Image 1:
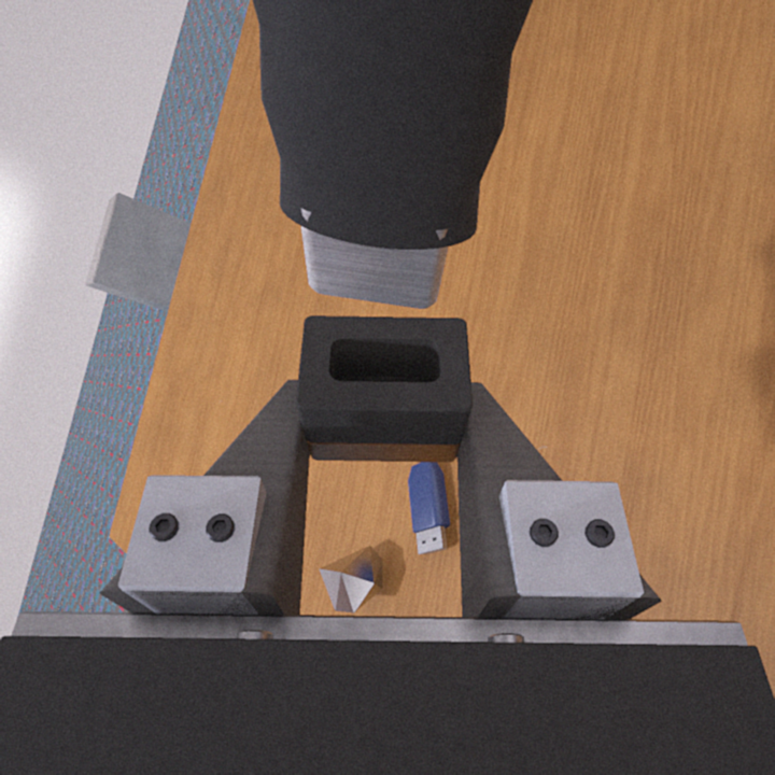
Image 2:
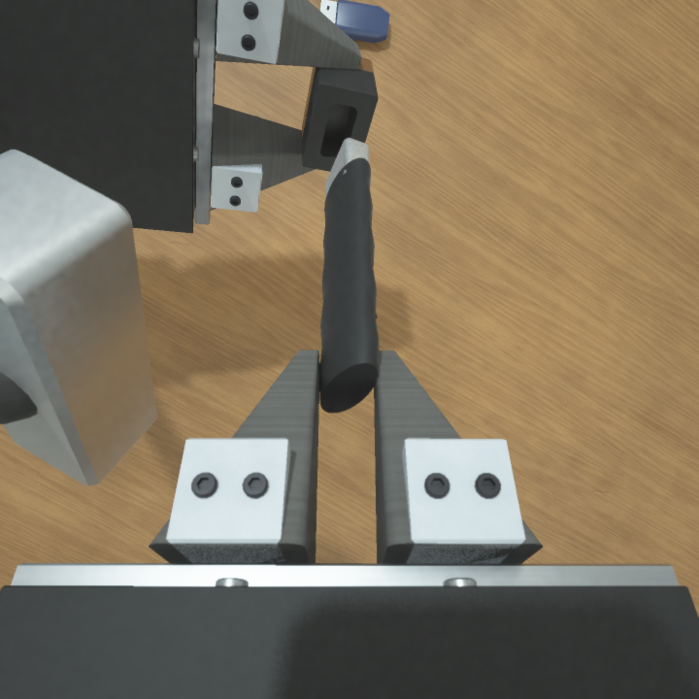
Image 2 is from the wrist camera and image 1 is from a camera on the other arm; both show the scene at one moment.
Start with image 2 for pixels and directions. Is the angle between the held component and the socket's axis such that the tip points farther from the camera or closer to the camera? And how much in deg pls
closer, 1°
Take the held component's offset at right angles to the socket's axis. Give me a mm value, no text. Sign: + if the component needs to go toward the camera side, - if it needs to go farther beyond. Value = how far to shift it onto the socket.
-1.1
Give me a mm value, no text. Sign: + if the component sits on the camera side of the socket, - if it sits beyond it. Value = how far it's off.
1.1
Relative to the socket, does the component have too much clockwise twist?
Yes.
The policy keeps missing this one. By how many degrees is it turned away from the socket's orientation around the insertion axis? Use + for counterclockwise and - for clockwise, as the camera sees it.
-8°
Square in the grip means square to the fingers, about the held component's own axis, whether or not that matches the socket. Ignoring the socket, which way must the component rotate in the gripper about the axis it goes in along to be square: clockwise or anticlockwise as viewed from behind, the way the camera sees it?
anticlockwise
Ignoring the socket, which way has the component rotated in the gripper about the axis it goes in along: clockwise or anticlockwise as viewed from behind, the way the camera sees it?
clockwise
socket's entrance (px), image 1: (385, 360)
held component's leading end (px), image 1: (375, 280)
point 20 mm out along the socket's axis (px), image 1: (386, 286)
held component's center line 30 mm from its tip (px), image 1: (383, 90)
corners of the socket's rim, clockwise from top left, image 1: (331, 338), (439, 339), (441, 382), (328, 381)
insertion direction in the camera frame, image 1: [-0.01, 0.49, 0.87]
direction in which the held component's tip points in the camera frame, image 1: [-0.05, 0.45, 0.89]
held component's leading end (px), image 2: (346, 165)
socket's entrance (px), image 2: (338, 133)
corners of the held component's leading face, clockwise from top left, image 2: (345, 136), (369, 145), (347, 191), (325, 183)
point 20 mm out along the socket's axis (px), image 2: (341, 169)
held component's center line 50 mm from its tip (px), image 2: (347, 288)
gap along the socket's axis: 19.6 mm
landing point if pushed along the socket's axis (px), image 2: (343, 129)
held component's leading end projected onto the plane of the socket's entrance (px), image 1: (376, 353)
